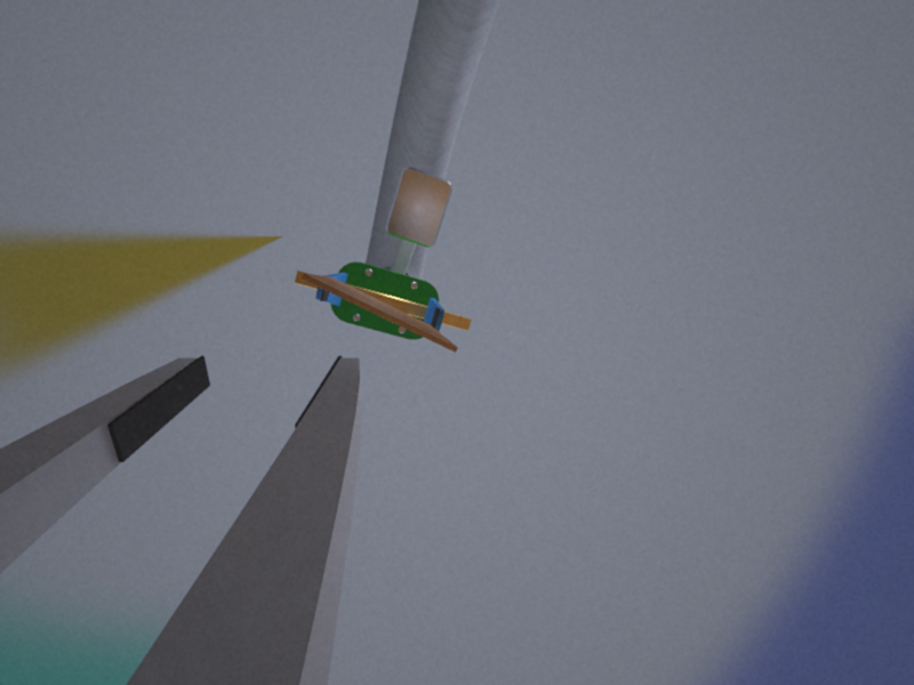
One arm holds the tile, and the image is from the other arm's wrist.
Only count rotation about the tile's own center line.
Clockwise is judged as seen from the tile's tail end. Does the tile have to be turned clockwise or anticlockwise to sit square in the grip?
Clockwise
